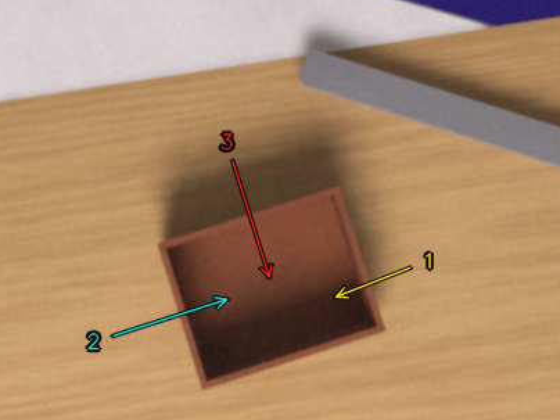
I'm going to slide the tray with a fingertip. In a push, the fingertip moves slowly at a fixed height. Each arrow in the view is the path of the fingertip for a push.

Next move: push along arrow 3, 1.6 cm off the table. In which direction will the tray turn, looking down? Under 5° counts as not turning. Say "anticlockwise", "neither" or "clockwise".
neither
